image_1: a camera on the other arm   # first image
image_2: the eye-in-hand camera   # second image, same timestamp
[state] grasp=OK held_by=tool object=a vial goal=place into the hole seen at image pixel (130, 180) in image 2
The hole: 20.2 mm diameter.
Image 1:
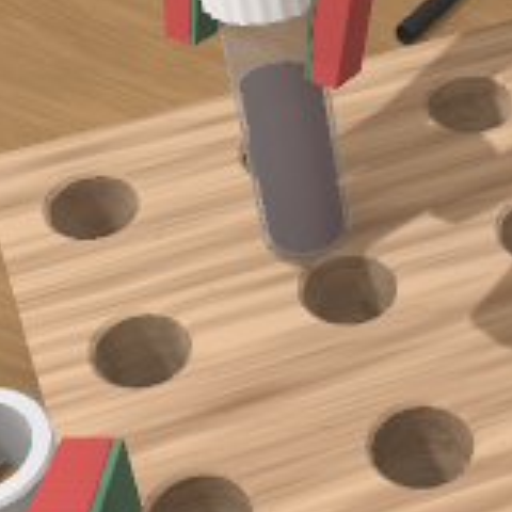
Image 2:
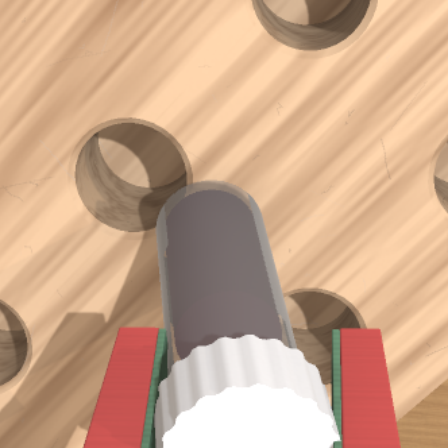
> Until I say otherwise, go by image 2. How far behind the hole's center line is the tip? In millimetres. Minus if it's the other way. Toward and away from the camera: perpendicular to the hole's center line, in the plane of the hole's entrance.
3
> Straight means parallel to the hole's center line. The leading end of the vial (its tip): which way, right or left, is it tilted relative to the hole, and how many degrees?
Left, 10°
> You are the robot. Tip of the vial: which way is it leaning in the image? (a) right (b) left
b
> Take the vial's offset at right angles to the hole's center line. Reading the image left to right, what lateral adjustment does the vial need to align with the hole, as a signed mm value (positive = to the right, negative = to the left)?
-16 mm
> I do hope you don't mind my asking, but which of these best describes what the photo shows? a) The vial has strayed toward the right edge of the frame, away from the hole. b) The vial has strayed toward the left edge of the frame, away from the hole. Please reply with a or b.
a
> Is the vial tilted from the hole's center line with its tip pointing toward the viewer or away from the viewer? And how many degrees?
6° toward
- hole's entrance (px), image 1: (349, 285)
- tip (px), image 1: (308, 235)
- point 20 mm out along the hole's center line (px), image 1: (340, 217)
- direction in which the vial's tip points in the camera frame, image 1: [0.08, 0.73, 0.68]
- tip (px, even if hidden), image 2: (209, 227)
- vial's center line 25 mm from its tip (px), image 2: (221, 297)
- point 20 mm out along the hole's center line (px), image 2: (115, 215)
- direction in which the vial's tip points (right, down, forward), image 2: [-0.11, -0.55, 0.83]
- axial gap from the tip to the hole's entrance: 2 mm
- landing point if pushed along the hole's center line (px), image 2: (210, 223)
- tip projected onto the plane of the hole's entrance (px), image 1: (309, 241)
